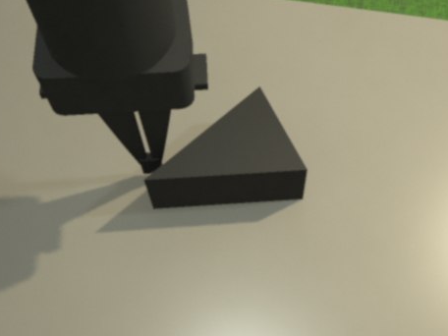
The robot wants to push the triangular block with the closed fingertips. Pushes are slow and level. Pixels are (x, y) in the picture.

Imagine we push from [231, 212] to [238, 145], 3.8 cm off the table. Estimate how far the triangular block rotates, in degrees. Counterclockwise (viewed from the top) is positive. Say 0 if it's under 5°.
0
